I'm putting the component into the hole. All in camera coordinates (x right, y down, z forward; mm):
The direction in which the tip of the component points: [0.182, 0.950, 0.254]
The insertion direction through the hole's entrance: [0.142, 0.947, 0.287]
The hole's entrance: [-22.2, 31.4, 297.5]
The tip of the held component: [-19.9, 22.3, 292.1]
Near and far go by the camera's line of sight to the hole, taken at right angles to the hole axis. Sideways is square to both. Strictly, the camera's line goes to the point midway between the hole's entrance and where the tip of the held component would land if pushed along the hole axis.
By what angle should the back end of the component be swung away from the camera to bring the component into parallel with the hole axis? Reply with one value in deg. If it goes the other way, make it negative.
-2
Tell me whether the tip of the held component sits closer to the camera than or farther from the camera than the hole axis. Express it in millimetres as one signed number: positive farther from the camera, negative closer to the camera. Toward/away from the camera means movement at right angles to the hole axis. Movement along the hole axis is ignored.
-3.0
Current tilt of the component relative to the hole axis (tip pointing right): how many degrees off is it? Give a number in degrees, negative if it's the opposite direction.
2
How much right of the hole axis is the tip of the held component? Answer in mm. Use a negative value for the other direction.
3.4
